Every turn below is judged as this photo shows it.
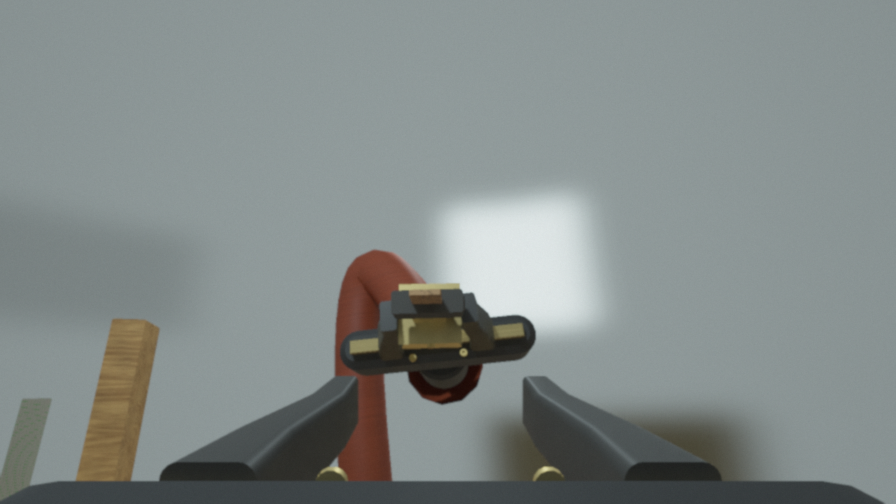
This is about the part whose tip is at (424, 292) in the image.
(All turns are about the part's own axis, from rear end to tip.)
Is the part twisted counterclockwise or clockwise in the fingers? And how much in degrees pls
clockwise, 4 deg
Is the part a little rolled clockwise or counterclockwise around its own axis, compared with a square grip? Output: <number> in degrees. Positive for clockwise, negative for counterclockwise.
4
